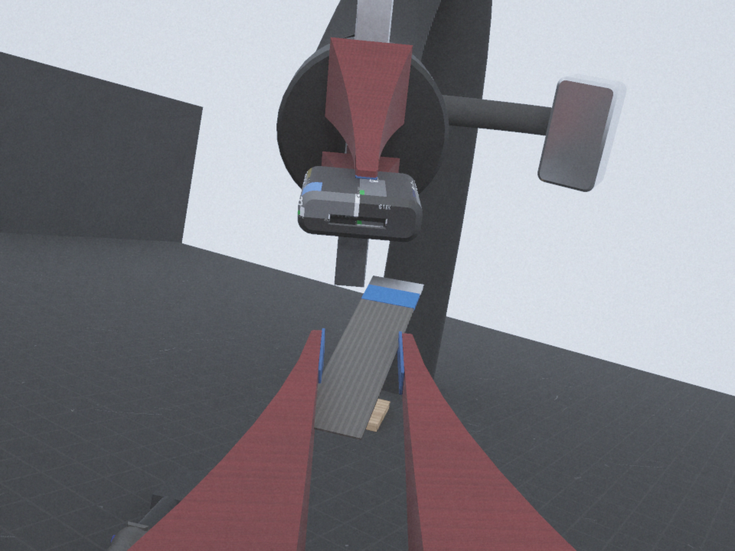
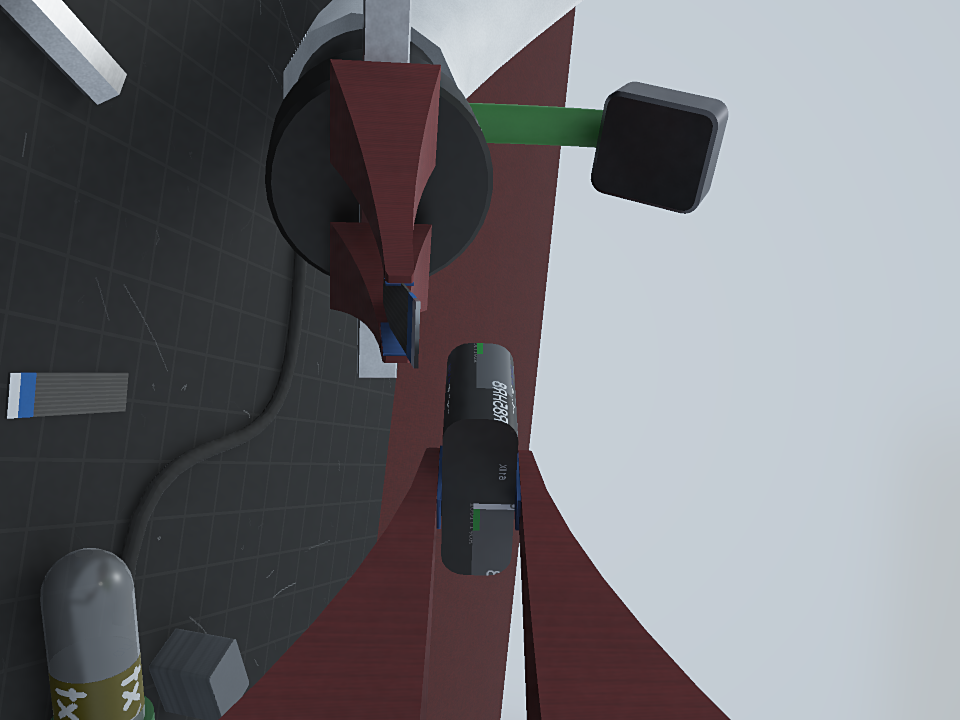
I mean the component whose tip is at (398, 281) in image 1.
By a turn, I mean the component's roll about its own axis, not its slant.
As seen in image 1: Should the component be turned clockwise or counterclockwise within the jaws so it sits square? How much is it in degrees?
clockwise, 2°
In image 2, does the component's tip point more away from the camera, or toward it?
toward
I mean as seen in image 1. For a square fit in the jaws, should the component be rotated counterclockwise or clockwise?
clockwise
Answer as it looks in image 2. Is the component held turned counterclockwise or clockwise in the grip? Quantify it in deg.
clockwise, 2°
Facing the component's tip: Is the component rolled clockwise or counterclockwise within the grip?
clockwise
